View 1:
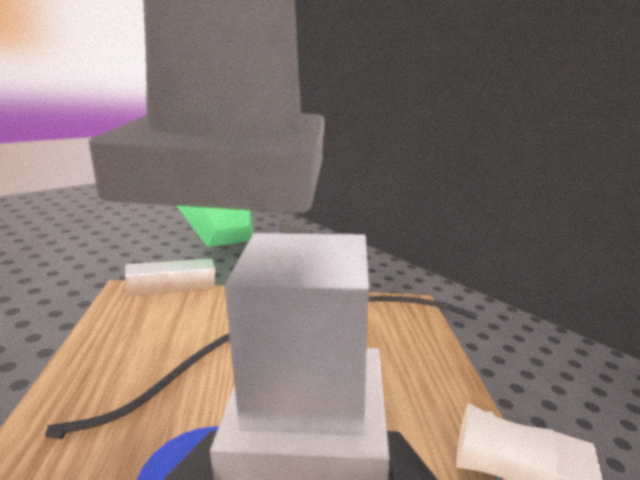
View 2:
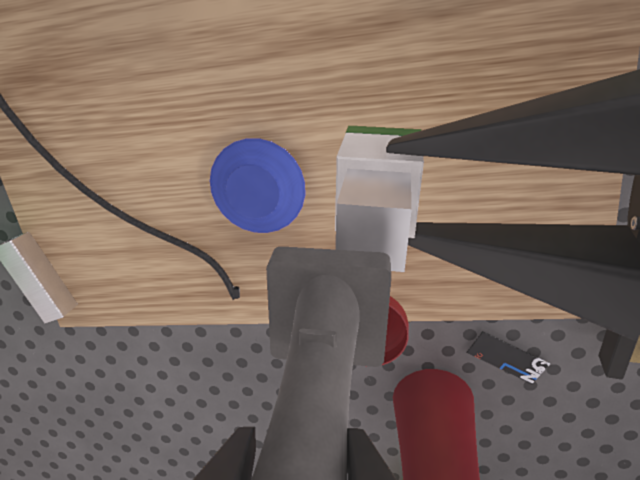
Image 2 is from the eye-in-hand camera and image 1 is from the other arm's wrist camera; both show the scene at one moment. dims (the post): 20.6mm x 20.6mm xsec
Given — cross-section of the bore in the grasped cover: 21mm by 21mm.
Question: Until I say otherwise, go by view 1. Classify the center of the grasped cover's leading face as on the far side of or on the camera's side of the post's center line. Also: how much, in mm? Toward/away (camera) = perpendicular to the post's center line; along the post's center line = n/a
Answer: 12.7 mm to the far side
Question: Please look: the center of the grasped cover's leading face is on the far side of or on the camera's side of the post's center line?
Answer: far side
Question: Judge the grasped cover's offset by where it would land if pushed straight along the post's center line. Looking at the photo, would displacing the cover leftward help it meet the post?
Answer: No
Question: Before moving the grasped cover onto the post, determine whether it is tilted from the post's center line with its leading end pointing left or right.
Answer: left
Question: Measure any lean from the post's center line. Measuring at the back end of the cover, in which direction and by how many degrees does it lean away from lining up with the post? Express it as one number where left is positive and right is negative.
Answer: -3°
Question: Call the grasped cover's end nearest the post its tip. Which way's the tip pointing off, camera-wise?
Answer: Away from the camera.
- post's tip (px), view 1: (303, 257)
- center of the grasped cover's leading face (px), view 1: (227, 175)
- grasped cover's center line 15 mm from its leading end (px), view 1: (223, 86)
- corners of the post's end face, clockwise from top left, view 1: (253, 233), (365, 234), (368, 288), (224, 285)
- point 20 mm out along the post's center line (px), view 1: (299, 133)
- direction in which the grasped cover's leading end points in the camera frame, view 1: [-0.04, 0.91, 0.42]
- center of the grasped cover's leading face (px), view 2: (330, 298)
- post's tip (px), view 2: (371, 238)
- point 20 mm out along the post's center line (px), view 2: (365, 278)
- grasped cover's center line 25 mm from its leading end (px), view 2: (320, 358)
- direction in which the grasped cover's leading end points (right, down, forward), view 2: [0.11, -0.44, 0.89]
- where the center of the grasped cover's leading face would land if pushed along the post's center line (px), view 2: (335, 276)
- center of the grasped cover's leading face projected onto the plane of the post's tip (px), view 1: (232, 233)
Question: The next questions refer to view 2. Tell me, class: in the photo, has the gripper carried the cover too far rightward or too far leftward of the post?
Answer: It has carried it too far leftward.
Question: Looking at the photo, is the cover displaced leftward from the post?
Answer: Yes
